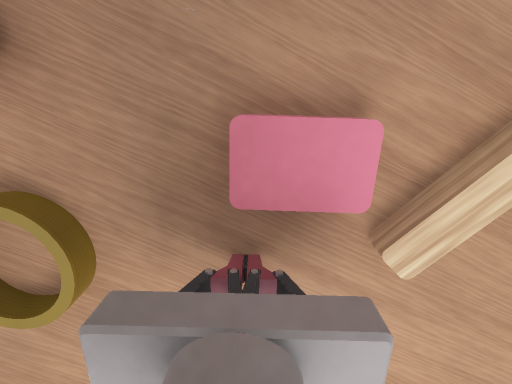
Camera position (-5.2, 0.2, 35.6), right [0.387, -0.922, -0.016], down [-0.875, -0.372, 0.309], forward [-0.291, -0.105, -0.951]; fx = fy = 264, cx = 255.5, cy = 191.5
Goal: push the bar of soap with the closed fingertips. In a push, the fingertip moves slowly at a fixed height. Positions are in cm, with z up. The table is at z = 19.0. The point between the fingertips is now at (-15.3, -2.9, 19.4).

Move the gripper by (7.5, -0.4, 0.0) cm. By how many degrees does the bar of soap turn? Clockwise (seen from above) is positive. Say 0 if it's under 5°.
0

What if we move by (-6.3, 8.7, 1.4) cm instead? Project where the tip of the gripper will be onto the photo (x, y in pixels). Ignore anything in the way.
(93, 302)
